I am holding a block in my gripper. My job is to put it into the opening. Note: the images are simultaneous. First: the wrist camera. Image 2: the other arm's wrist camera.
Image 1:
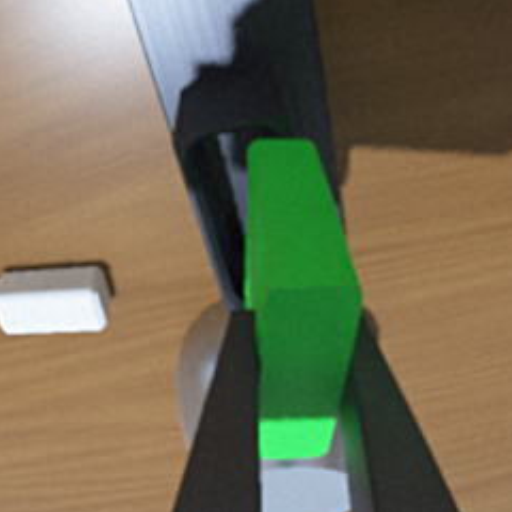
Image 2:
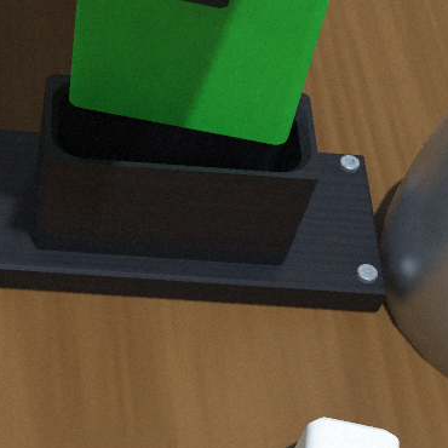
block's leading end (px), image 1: (277, 228)
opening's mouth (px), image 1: (254, 229)
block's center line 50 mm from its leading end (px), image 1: (297, 360)
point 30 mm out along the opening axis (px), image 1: (260, 302)
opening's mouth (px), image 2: (180, 125)
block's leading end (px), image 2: (181, 102)
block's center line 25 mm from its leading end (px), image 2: (196, 19)
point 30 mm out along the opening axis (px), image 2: (205, 27)
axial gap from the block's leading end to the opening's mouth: 1 mm
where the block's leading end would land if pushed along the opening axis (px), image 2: (180, 106)
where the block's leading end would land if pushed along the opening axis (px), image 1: (277, 225)
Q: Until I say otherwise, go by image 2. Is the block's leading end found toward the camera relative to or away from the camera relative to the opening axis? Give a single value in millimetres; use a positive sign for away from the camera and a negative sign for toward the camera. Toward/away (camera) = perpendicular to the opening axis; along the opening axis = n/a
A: 7
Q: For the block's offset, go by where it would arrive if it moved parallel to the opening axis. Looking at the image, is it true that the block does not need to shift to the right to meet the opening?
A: No
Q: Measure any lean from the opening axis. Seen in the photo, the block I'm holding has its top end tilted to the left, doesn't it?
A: Yes
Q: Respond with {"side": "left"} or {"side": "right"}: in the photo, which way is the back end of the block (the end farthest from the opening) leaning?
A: {"side": "left"}
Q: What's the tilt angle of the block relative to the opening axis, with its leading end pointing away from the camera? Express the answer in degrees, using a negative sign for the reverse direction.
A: 0
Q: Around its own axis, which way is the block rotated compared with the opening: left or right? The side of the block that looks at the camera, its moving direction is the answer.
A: left
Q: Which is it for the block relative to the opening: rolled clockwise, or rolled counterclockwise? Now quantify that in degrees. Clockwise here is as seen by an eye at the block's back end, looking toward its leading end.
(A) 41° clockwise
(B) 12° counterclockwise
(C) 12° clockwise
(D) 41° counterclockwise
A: C
